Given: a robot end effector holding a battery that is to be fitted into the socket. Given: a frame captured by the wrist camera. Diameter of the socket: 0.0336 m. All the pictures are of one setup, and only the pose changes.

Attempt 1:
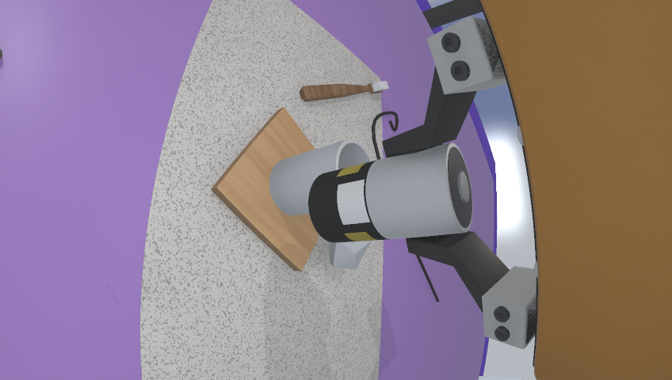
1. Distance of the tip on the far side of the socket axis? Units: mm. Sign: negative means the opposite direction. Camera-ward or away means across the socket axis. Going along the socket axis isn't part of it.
-29.4
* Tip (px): [332, 207]
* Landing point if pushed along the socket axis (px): [329, 207]

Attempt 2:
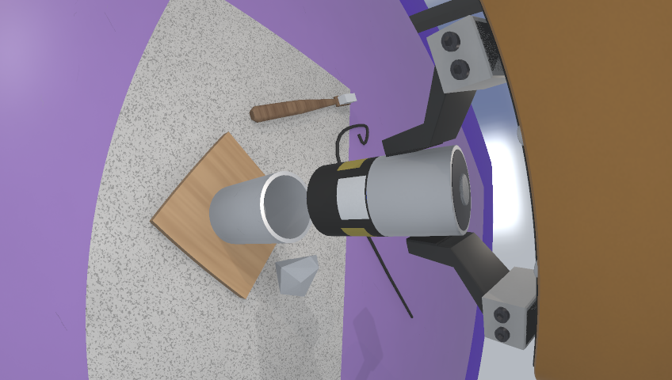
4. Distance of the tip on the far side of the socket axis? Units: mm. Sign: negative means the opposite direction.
0.3
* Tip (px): [329, 200]
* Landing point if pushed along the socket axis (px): [289, 206]

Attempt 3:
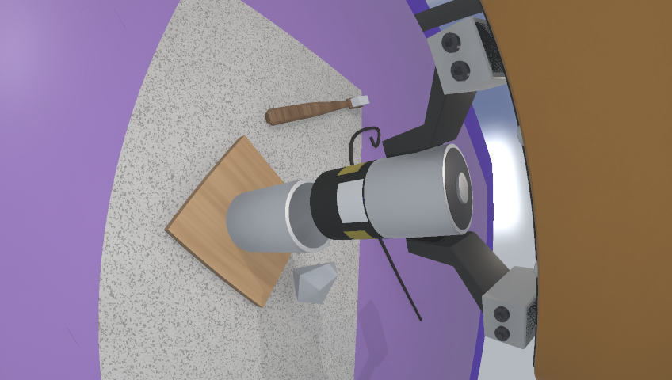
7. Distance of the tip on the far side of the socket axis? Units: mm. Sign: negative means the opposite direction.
-0.7
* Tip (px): [335, 205]
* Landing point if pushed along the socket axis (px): [311, 208]
